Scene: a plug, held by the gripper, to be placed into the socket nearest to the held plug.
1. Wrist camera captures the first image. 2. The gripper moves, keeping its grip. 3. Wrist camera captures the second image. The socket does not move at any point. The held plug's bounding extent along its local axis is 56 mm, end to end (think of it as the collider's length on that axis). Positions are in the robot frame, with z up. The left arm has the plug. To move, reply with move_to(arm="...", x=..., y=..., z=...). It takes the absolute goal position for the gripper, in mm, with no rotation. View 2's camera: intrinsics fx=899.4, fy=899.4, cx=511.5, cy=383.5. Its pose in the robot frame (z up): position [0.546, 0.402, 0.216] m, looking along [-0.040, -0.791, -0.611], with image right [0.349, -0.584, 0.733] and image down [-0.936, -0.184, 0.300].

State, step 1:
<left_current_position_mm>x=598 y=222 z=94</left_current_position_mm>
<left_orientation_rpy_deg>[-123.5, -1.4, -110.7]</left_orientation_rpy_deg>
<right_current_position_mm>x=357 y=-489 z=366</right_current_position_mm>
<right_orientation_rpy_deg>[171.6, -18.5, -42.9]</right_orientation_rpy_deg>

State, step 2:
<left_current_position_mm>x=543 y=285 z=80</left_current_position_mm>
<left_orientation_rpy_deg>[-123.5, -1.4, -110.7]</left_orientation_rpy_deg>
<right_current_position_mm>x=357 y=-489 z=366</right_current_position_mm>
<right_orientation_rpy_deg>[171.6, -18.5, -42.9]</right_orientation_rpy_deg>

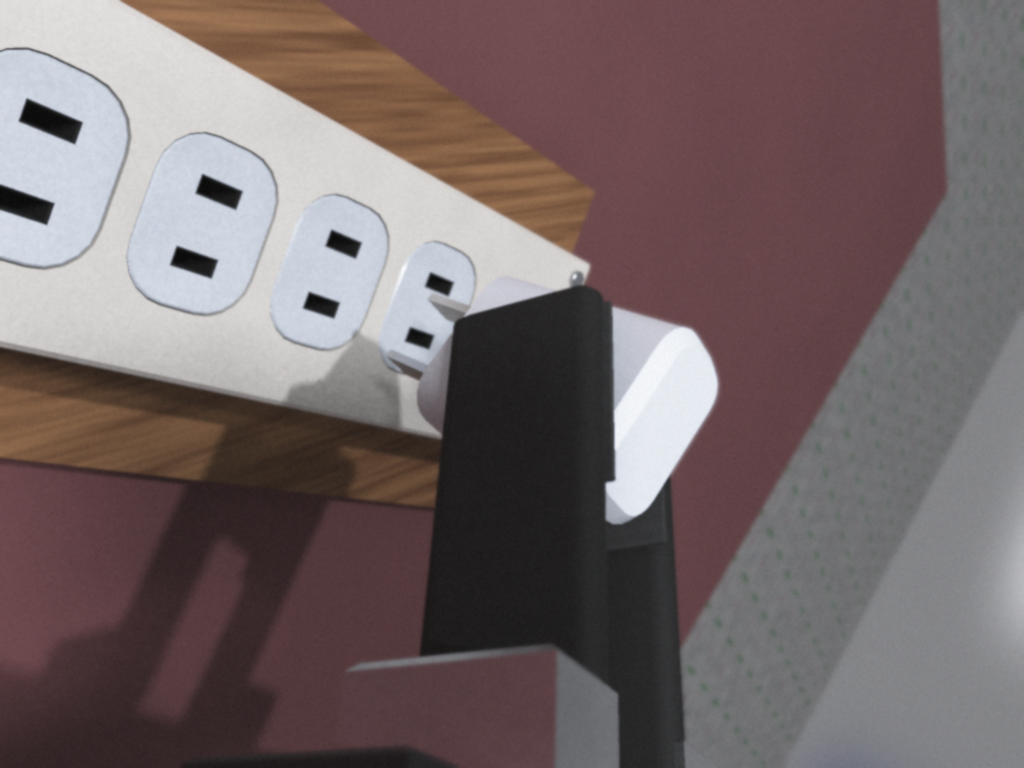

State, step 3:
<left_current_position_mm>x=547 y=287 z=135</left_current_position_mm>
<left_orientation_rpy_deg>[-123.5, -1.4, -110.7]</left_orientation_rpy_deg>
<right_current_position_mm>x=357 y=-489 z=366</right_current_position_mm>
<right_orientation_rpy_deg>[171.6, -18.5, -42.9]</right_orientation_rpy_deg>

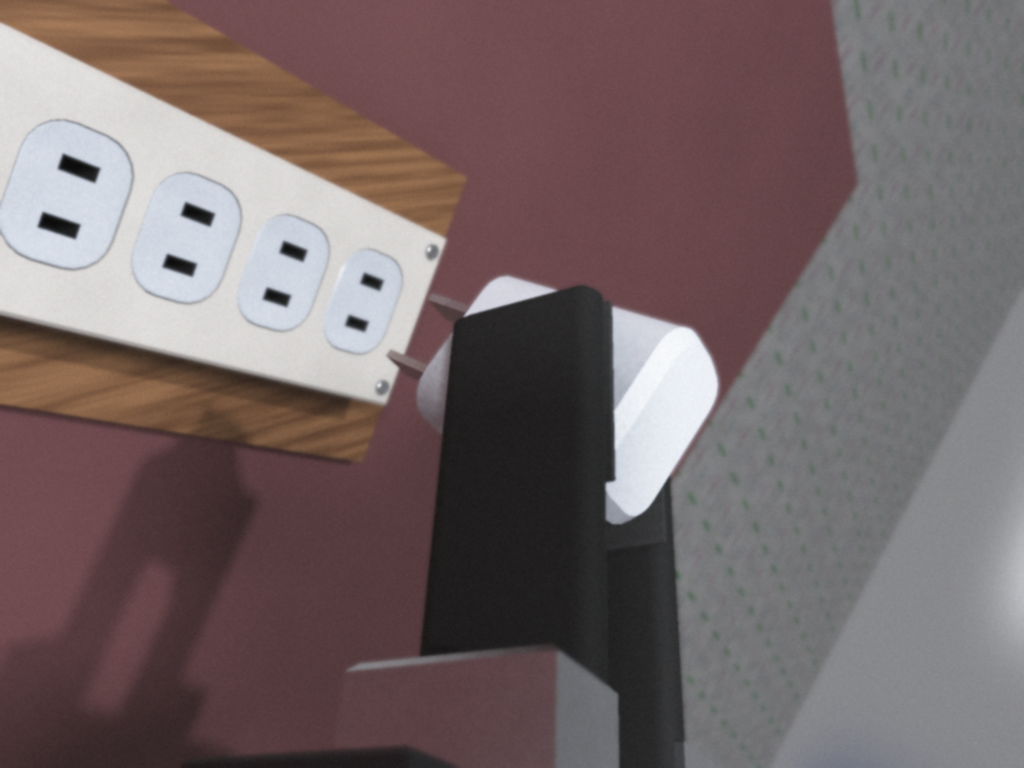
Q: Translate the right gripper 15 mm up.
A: move_to(arm="right", x=357, y=-489, z=381)
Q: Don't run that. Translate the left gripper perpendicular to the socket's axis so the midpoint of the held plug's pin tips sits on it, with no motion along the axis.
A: move_to(arm="left", x=548, y=287, z=135)
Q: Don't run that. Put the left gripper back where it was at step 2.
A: move_to(arm="left", x=543, y=285, z=80)
